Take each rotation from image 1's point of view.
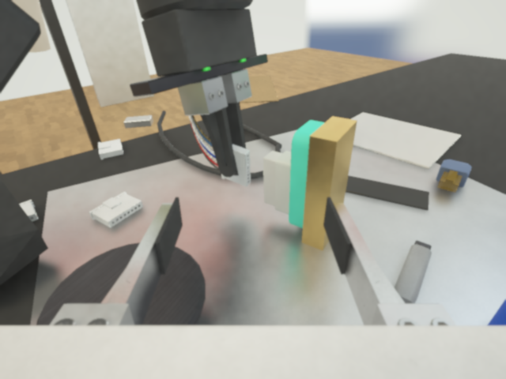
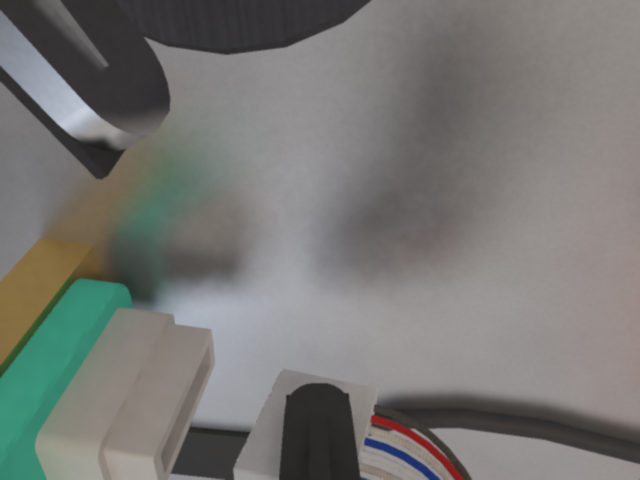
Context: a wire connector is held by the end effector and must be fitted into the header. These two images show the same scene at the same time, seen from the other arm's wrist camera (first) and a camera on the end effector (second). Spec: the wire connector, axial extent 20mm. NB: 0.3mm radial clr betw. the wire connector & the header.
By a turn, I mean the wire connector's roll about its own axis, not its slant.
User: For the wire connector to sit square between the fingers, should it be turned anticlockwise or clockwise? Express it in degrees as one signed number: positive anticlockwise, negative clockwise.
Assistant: -9
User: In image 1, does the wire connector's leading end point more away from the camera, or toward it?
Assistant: toward
